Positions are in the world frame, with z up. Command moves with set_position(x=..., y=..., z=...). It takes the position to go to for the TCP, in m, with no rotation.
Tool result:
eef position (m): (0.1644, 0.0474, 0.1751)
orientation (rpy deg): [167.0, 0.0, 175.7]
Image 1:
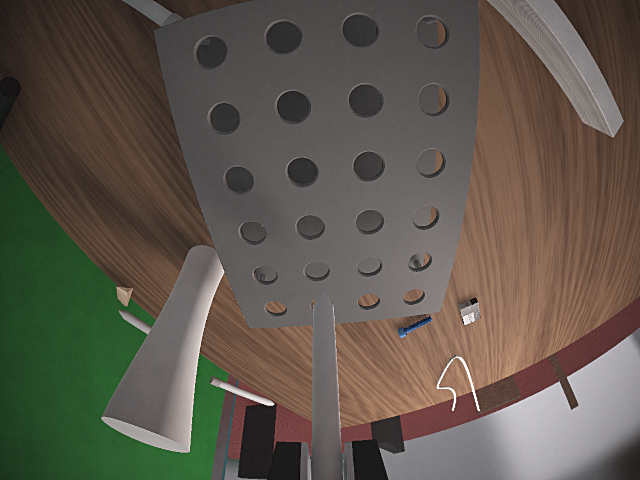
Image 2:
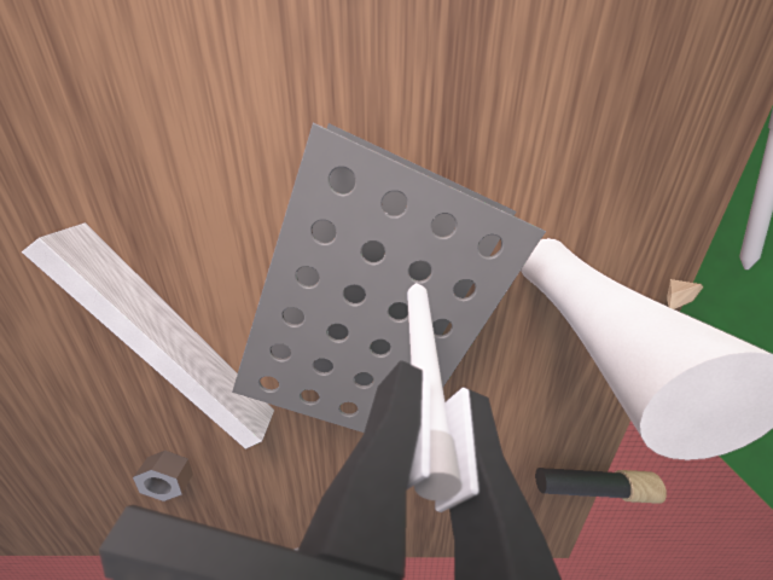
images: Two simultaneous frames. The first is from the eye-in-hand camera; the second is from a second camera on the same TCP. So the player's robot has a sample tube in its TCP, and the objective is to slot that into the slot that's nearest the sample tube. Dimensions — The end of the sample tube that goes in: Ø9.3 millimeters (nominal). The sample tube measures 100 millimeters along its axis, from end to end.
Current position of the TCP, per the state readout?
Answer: (0.1644, 0.0474, 0.1751)
